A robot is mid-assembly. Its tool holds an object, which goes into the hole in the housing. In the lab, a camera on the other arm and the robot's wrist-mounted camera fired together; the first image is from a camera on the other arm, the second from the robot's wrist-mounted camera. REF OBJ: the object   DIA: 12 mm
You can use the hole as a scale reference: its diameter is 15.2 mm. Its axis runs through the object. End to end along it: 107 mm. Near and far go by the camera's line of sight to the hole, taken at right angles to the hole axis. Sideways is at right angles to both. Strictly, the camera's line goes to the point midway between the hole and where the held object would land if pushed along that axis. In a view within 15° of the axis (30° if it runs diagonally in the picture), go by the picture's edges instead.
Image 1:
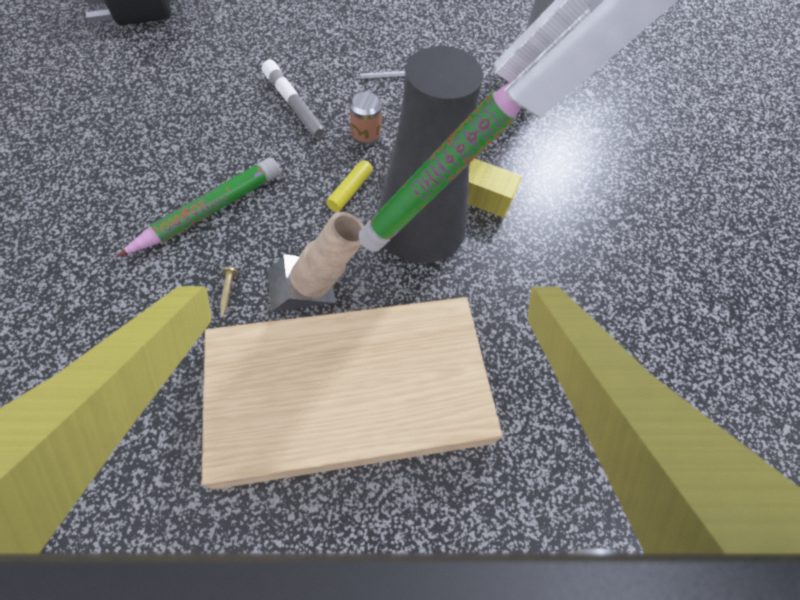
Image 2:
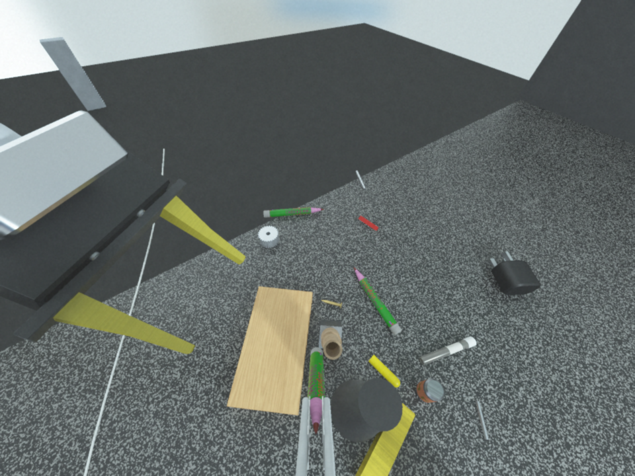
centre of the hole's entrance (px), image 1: [348, 228]
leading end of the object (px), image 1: [368, 241]
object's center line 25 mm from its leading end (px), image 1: [401, 208]
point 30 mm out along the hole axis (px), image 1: [378, 188]
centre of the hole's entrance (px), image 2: [332, 349]
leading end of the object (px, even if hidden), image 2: [316, 353]
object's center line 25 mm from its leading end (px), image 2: [316, 364]
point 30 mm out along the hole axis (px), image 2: [334, 359]
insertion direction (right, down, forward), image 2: [0.00, 0.15, 0.99]
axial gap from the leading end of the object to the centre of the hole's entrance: 14.0 mm
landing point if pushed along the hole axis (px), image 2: [316, 348]
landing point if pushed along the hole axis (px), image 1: [354, 258]
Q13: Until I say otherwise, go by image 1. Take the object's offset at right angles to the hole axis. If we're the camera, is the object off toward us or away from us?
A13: toward us
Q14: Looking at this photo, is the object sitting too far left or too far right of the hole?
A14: It's sitting too far right.
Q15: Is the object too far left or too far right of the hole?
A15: right
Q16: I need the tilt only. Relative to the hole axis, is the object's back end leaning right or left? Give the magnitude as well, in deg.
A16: 4° right
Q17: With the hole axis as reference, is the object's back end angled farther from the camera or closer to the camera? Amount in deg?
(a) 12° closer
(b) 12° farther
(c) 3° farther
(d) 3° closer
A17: c
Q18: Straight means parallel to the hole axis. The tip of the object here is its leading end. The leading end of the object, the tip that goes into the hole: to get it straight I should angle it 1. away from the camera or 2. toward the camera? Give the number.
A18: 1
